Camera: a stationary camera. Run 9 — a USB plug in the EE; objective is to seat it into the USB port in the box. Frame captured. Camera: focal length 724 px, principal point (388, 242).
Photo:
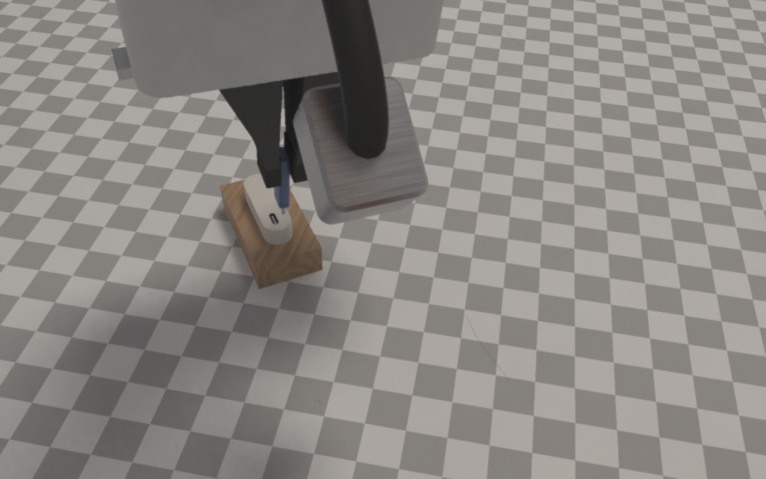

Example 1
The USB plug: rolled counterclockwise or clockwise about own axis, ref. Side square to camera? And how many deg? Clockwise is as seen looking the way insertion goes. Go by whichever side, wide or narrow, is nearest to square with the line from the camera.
counterclockwise, 16°

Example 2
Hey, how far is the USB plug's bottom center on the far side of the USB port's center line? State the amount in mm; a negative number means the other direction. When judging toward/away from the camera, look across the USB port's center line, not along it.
-8.2

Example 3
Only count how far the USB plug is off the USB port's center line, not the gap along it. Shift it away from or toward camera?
Away

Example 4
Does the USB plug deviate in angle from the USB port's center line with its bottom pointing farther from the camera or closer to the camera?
farther

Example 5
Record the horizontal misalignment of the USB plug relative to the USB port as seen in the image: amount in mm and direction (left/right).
4.8 mm right

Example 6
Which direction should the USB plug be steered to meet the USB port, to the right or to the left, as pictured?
It should be steered to the left.

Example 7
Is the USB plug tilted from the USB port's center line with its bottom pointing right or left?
left

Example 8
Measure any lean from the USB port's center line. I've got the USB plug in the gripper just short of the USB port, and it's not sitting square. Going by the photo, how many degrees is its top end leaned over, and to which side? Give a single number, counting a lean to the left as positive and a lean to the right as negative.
-3°

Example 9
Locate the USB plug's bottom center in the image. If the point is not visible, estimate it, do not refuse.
(281, 209)

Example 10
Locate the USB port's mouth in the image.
(273, 218)

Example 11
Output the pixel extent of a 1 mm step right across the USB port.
1.8

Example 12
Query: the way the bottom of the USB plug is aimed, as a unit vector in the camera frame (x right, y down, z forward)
[-0.11, 0.63, 0.77]

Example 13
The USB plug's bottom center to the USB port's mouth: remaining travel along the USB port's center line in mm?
13.9 mm

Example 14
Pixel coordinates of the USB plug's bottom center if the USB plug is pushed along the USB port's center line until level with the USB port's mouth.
(283, 228)

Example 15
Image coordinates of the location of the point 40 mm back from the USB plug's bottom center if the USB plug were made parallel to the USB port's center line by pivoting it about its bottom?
(275, 149)

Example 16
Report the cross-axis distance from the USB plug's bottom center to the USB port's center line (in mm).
9.5 mm
